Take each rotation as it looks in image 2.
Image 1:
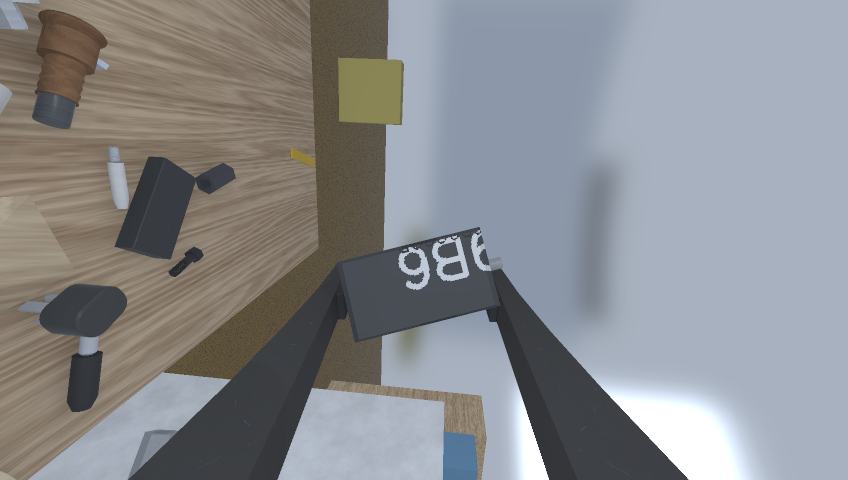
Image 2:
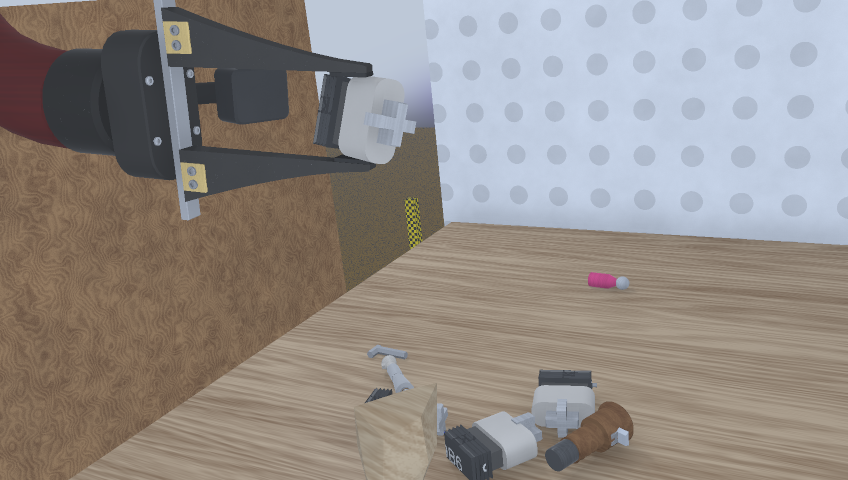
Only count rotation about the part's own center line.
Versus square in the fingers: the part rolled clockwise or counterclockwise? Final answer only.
clockwise
